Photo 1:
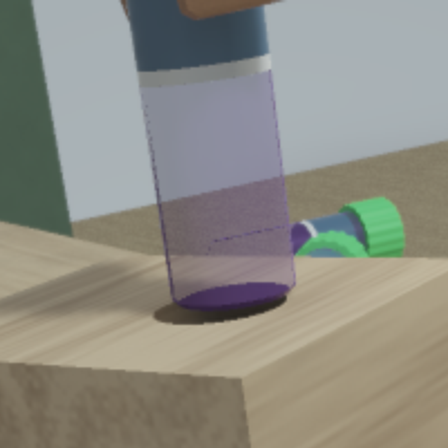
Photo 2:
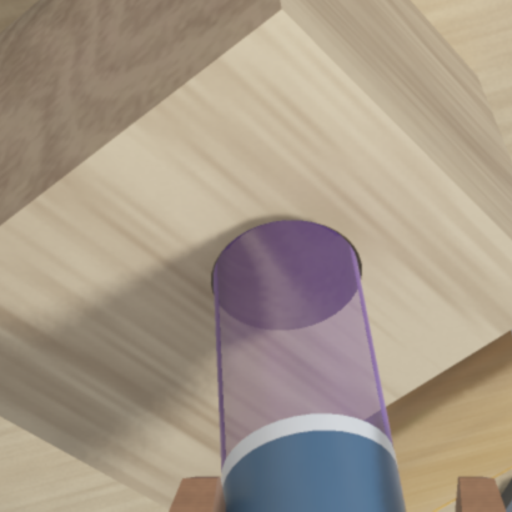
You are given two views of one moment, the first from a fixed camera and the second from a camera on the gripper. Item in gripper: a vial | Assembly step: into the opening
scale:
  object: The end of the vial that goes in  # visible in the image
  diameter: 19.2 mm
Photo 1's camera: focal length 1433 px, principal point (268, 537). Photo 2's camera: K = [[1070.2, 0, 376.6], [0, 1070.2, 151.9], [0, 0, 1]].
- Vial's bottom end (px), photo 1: (234, 296)
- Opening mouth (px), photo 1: (219, 306)
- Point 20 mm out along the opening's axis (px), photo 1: (201, 173)
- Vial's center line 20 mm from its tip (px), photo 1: (216, 163)
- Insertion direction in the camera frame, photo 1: [0.12, 0.92, 0.38]
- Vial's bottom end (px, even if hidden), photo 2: (285, 269)
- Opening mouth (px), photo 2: (287, 277)
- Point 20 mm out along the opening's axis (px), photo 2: (300, 391)
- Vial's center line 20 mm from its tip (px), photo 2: (299, 385)
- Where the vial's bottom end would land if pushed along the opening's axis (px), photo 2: (284, 263)
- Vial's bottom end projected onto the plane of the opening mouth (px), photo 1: (235, 303)

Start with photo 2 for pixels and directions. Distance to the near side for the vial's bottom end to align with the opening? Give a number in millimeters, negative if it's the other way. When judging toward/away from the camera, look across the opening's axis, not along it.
-2.6

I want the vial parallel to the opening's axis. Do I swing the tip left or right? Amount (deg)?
0°

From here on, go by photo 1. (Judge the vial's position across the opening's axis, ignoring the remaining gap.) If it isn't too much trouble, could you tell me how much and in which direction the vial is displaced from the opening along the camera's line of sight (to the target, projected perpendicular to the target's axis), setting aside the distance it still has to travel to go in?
0.9 mm away from the camera

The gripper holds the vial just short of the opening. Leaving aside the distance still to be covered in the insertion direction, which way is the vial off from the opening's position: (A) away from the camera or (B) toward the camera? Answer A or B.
A
